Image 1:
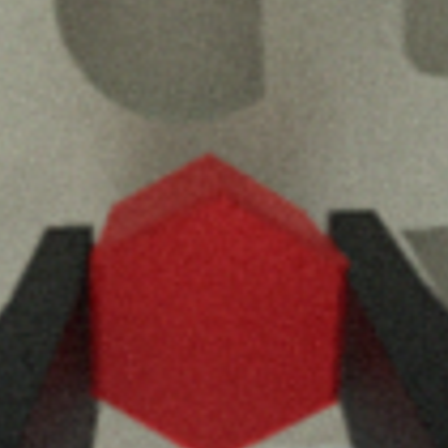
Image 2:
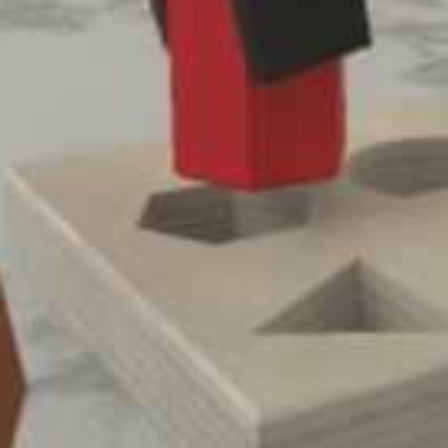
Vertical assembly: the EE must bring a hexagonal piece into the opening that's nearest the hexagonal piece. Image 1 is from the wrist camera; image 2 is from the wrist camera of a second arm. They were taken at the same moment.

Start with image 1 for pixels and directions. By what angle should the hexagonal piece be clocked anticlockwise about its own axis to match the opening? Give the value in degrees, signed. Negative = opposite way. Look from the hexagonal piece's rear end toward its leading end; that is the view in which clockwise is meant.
5
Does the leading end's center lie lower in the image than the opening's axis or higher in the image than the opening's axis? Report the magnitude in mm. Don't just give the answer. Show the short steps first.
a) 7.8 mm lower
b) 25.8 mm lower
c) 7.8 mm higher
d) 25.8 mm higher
Leading end at (205, 261), opening at (199, 296)
Gap along the axis ≈ 7.6 mm
Pushed straight in, it lands at (202, 252)
Its miss has a component of 44.6 px toward the top of the picture
Scale that way ≈ 5.75 px/mm
Offset = 44.6 / 5.75 = 7.8 mm
Final answer: c
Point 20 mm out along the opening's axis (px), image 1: (206, 326)
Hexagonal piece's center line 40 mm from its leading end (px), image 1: (215, 319)
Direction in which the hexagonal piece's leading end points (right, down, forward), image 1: [0.05, -0.20, 0.98]
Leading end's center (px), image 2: (262, 166)
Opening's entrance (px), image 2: (225, 209)
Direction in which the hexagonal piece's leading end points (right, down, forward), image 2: [0.00, 0.97, 0.23]
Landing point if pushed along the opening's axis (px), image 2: (263, 203)
